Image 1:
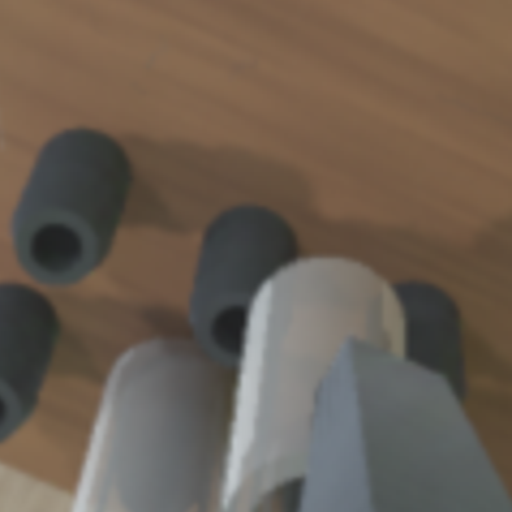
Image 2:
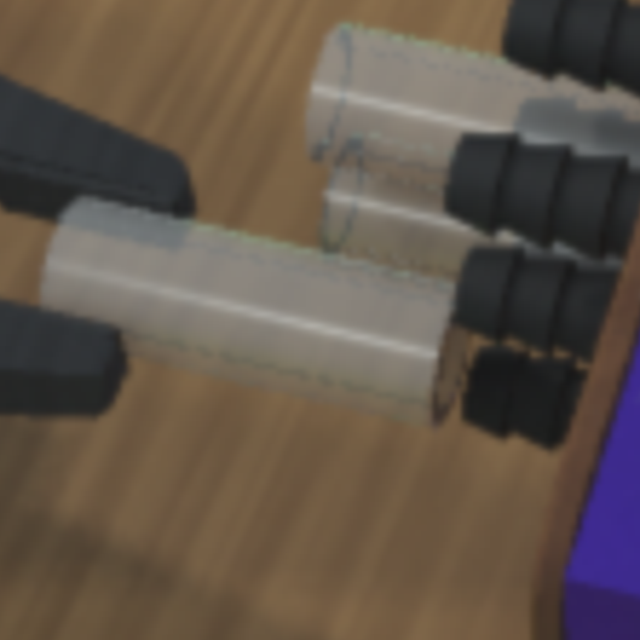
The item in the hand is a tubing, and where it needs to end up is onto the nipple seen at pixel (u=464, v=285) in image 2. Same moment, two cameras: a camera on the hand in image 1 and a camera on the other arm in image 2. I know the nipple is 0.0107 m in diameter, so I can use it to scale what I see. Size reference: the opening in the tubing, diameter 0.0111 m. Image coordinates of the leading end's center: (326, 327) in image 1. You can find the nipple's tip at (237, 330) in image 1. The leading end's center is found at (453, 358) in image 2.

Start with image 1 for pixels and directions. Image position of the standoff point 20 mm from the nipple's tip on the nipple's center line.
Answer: (224, 417)

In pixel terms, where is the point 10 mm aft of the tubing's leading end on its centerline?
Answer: (324, 369)

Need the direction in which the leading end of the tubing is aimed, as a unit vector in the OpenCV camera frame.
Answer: [0.00, -0.40, 0.92]

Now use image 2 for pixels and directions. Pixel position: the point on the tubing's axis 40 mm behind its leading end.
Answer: (93, 273)

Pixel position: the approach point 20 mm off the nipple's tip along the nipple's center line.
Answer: (279, 242)

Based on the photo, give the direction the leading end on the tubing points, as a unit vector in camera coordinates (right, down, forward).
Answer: [0.97, 0.23, -0.10]

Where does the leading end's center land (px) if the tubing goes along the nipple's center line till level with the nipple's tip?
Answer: (455, 358)

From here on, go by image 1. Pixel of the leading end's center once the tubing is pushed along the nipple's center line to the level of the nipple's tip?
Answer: (326, 327)

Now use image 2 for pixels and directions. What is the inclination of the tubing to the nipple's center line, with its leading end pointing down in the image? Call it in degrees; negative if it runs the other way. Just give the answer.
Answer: 0.0

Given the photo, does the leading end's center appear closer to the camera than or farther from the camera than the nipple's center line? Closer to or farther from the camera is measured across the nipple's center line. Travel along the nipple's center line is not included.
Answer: farther

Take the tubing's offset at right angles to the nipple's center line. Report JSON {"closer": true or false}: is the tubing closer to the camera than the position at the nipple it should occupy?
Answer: {"closer": false}
